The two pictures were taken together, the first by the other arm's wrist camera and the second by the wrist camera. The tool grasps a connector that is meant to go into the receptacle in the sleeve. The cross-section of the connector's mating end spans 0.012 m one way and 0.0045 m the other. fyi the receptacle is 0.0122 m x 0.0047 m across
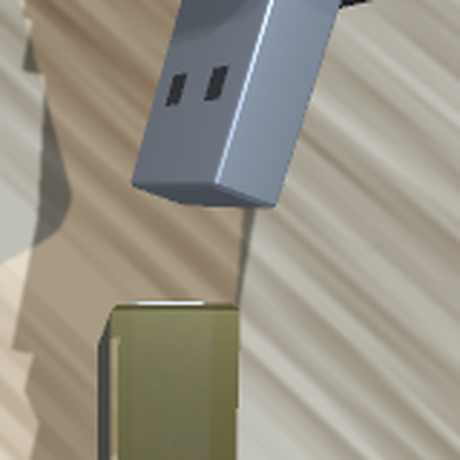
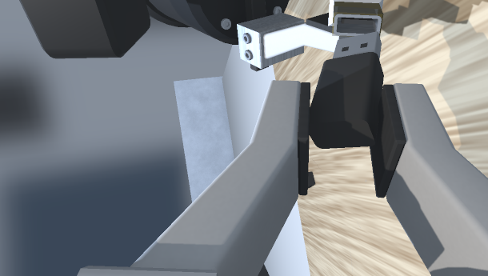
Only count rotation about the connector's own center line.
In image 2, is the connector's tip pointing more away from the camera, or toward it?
away
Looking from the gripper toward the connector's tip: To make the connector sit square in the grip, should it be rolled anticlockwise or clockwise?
clockwise
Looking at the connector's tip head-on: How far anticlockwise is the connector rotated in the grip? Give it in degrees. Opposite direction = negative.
-23.4
